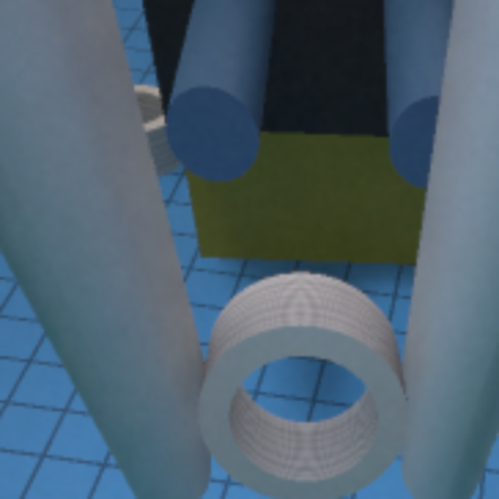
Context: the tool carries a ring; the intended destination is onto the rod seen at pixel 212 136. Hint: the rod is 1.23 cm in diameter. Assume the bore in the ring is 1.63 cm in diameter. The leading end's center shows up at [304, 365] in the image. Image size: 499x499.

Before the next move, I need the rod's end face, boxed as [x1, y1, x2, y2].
[165, 86, 258, 181]
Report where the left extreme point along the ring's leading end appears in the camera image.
[208, 349]
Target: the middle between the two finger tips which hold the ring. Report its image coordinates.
[306, 442]
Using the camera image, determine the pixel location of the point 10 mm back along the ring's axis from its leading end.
[304, 413]
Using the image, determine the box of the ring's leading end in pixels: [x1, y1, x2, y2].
[208, 272, 399, 443]
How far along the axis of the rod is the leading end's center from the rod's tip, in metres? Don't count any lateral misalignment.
0.0350 m
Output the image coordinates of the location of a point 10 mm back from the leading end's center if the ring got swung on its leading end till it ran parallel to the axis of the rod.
[301, 427]
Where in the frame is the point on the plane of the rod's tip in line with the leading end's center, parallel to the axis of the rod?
[313, 194]
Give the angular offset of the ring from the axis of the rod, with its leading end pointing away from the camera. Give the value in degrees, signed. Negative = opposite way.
12
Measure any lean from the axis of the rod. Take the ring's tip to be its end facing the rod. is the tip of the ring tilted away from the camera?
yes
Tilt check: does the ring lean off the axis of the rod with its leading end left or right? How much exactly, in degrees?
0 deg
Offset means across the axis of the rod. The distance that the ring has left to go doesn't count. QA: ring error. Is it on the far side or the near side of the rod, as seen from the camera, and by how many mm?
Far side, 5.0 mm
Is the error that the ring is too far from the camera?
Yes
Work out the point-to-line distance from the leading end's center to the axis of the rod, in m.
0.0154
